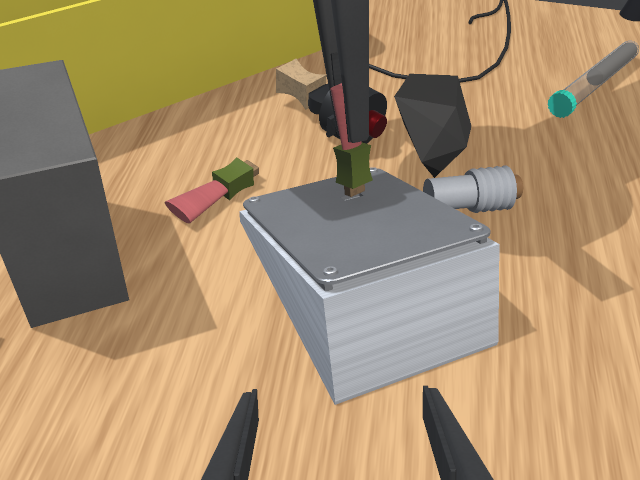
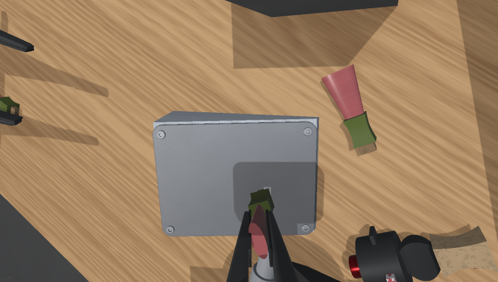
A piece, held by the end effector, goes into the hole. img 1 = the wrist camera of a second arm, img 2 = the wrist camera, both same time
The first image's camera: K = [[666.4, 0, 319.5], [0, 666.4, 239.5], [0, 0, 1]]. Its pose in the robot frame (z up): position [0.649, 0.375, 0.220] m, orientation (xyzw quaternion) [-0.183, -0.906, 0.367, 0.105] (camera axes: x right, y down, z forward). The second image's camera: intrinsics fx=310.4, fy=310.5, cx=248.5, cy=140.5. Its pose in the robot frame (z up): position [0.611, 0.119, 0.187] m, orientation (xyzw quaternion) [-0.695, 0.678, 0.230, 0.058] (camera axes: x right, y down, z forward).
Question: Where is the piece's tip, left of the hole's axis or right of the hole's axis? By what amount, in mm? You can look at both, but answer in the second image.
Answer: left, 3.0 mm
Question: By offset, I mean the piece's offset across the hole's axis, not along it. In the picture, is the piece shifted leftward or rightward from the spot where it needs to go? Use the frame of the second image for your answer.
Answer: It's shifted leftward.
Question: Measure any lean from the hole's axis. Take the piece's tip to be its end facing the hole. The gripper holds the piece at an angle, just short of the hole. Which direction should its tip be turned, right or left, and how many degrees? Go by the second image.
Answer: Left, 3 degrees
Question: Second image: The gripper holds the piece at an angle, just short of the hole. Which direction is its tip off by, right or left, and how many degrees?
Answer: Right, 3 degrees
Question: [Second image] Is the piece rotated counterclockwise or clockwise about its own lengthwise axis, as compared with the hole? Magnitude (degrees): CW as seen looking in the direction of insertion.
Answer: counterclockwise, 17°
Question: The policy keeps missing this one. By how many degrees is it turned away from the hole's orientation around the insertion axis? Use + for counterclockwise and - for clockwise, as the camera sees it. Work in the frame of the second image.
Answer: 17°
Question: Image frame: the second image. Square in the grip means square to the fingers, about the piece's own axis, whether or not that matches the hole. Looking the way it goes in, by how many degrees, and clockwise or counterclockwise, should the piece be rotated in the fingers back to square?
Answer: It should be rotated 17° clockwise back to square.
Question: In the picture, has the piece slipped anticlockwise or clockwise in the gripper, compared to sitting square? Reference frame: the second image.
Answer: anticlockwise
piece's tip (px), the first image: (354, 192)
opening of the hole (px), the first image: (352, 196)
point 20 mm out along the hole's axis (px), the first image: (348, 153)
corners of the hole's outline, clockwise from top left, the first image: (340, 197), (359, 192), (363, 195), (344, 200)
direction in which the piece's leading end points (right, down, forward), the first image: [0.08, 0.88, 0.47]
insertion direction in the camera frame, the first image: [0.10, 0.90, 0.42]
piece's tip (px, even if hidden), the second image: (262, 196)
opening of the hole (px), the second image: (267, 194)
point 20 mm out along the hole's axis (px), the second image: (268, 209)
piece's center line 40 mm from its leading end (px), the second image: (259, 231)
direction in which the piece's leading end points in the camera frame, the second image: [0.08, -0.24, 0.97]
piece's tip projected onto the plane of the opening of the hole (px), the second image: (262, 194)
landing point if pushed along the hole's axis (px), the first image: (355, 198)
